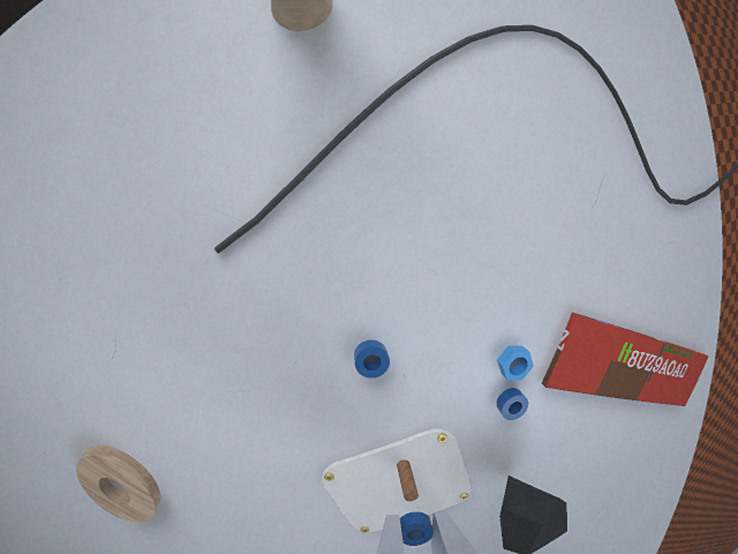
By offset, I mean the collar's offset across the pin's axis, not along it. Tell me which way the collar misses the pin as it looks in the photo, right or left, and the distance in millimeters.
Left, 1.4 millimeters

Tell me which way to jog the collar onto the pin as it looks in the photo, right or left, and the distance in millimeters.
Right, 1.4 millimeters

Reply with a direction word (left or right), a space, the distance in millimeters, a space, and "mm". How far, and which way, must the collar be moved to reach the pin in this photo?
right 1.4 mm

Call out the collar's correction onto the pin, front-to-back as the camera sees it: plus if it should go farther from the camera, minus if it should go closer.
-1.8 mm

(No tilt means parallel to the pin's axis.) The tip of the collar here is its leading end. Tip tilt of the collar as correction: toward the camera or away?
As correction, the tip should be tilted 8° toward the camera.
